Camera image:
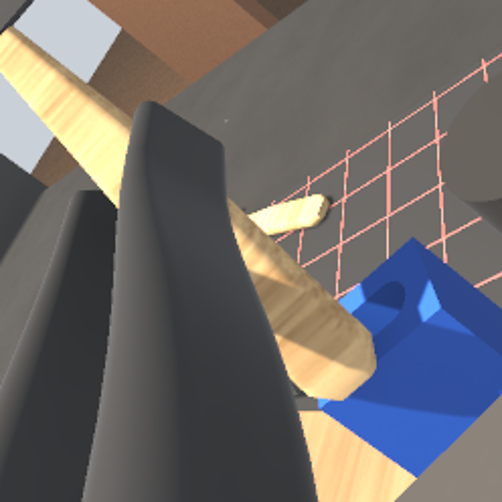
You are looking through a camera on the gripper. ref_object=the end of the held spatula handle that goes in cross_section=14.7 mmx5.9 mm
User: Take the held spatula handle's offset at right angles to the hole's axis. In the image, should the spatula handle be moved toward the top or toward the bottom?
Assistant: Top
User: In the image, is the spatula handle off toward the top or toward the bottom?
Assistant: Bottom
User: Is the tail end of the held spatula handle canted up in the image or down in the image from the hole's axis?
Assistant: Up
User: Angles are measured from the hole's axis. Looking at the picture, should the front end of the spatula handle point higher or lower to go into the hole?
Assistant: higher
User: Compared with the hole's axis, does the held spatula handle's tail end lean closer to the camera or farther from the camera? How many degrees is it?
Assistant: Farther, 13°
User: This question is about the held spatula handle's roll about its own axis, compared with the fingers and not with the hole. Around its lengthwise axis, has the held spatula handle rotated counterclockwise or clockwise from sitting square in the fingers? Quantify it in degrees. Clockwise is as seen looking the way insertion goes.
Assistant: Counterclockwise, 2°
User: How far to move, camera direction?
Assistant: 7.7 mm away from the camera.
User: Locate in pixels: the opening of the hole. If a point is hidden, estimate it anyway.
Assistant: [368, 319]
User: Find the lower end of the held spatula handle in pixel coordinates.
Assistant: [357, 381]
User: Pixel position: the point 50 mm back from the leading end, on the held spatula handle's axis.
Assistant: [130, 165]
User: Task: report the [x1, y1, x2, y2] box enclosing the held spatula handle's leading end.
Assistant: [338, 361, 376, 400]
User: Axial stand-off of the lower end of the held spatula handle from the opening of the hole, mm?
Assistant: 1.0 mm
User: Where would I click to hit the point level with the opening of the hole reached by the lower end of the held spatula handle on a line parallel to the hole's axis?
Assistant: [361, 384]
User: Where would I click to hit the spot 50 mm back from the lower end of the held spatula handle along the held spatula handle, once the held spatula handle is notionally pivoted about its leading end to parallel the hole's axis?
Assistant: [113, 202]
